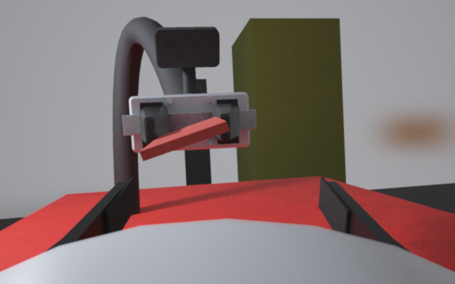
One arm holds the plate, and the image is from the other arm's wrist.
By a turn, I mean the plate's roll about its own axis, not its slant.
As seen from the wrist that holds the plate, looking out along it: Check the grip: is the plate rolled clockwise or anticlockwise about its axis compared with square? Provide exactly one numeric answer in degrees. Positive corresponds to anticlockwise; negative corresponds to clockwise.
-17
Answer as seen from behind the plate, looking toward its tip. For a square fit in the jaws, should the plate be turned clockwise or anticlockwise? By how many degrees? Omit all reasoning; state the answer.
17° anticlockwise
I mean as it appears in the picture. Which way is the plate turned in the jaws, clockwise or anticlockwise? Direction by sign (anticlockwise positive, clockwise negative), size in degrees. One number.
17
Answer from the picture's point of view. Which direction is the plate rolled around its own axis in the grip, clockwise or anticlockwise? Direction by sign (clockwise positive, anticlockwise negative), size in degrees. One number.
-17
